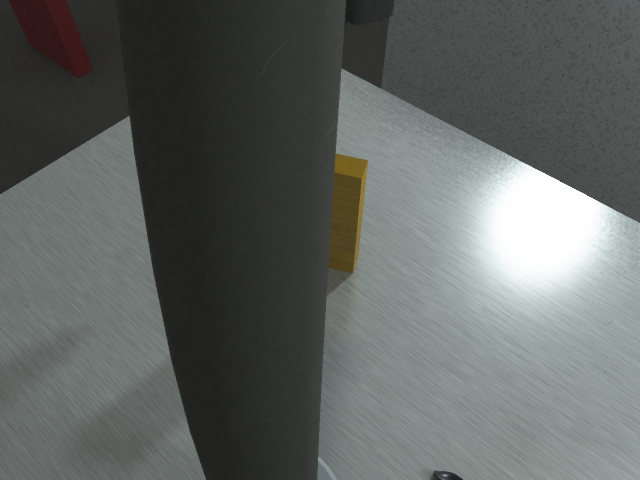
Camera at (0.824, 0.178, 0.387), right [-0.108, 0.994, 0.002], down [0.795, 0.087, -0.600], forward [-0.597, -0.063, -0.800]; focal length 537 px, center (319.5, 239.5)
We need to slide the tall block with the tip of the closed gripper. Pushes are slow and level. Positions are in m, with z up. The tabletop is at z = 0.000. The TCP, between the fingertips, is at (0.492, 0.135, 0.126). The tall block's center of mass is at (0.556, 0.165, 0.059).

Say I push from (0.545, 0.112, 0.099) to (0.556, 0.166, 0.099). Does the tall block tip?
Yes
